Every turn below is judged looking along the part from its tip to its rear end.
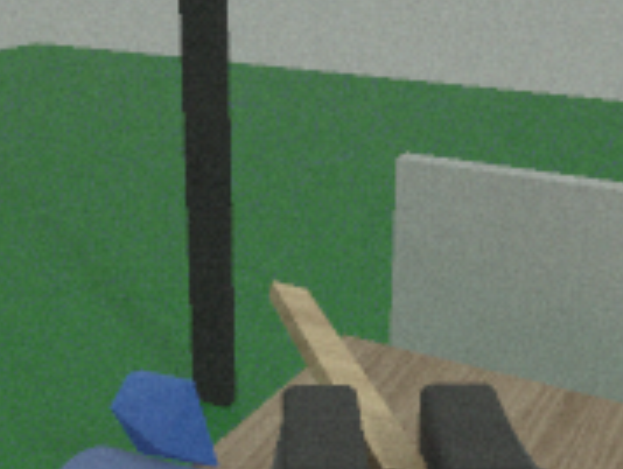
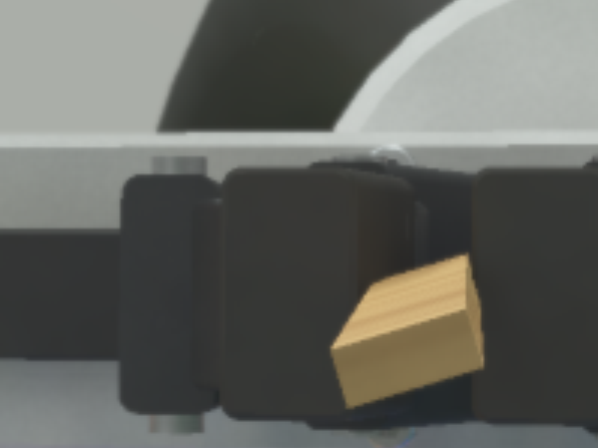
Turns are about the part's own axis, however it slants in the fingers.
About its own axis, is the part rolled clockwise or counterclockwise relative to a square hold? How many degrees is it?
counterclockwise, 17°
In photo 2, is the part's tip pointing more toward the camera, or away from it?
toward
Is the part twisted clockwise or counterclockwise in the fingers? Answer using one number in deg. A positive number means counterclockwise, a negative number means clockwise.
17
